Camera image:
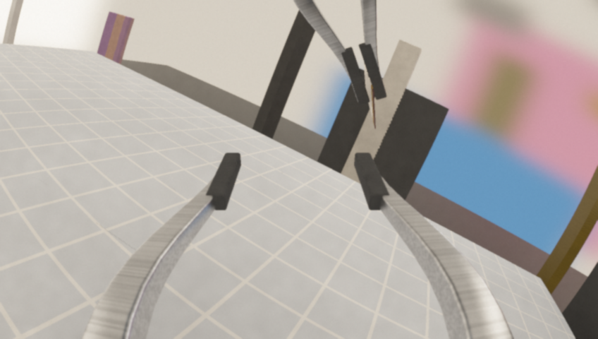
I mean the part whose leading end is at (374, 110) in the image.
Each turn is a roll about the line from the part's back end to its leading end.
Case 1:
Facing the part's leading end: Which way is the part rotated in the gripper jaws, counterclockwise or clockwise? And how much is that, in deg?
13 deg clockwise
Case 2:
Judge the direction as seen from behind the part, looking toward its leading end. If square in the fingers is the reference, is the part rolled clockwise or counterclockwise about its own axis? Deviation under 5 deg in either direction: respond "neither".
counterclockwise
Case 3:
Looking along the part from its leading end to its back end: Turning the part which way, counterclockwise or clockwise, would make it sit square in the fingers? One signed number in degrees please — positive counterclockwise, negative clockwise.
13
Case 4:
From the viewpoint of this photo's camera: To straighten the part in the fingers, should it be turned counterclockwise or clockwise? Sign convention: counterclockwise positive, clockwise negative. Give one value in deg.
13
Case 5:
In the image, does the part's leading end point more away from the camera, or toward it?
toward
